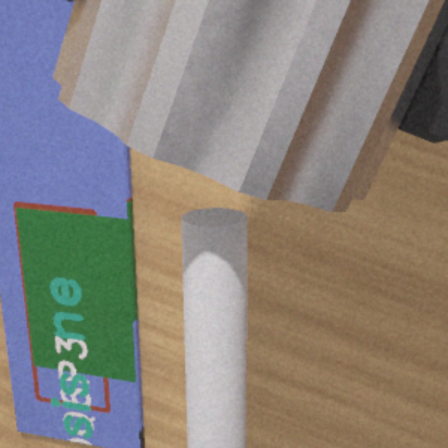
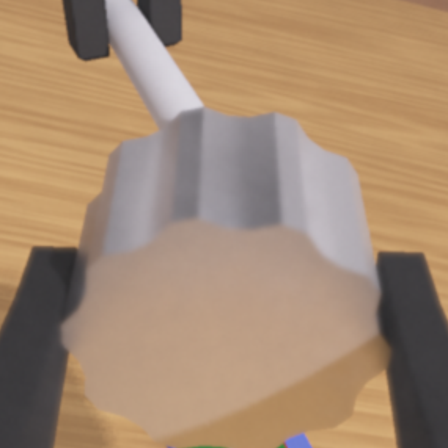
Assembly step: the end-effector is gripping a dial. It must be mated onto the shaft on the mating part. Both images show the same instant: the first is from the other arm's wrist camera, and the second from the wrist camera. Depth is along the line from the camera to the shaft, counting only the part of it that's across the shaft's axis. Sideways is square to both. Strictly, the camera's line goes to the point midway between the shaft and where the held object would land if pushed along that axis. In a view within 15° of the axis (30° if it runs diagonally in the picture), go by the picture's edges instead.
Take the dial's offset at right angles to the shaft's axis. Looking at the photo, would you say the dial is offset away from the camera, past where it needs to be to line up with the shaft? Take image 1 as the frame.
Yes
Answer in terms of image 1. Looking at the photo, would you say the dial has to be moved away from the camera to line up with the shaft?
No
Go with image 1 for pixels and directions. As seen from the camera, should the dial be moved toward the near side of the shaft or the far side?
near
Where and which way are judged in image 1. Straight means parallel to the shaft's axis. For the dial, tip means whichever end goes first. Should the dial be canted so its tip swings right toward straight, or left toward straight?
Right
